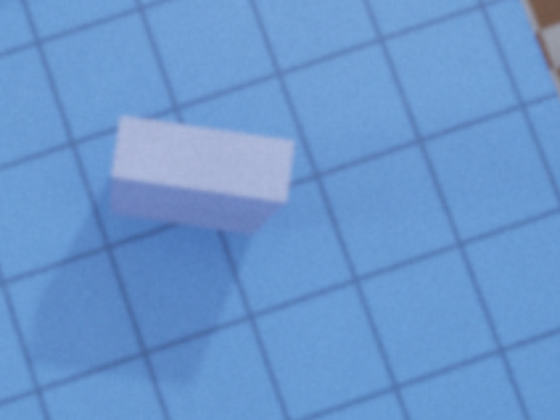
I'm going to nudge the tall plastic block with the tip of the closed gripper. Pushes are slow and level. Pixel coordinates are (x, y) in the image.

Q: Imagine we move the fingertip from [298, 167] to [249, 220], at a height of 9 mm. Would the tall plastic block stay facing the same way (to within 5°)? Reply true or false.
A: false
